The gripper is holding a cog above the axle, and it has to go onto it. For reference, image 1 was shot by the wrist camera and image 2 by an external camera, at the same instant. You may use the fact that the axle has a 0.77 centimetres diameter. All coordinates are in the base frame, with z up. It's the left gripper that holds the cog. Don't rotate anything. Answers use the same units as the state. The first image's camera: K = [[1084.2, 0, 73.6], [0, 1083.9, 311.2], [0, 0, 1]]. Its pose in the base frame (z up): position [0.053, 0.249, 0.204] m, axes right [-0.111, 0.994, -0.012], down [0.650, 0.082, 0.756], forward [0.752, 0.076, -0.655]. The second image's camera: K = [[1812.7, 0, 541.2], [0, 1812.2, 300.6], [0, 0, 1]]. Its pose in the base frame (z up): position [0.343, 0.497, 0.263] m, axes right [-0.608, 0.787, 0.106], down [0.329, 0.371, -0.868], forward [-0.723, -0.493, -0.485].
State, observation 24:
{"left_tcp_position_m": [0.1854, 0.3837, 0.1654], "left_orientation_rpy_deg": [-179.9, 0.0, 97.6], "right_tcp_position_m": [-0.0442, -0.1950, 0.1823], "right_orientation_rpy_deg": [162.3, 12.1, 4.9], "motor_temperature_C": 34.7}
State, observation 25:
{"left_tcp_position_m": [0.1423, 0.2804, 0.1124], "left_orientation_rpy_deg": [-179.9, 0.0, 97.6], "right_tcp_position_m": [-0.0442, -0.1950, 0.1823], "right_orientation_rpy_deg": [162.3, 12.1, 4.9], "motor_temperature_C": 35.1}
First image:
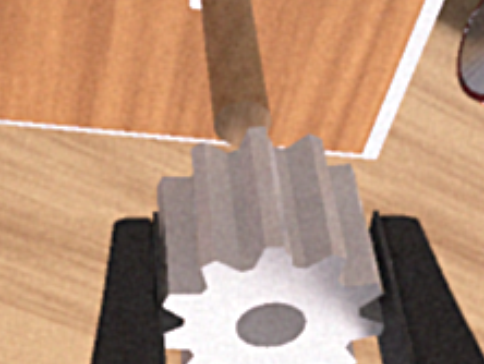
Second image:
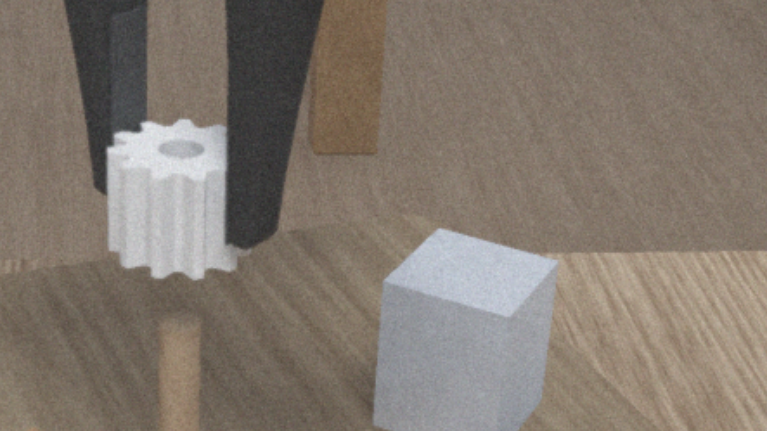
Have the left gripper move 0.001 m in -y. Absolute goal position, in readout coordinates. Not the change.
[0.1423, 0.2794, 0.1124]
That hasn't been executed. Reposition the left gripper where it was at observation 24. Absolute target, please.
[0.1854, 0.3837, 0.1654]
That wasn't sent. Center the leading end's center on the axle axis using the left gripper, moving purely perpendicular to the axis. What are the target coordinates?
[0.1423, 0.2804, 0.1124]
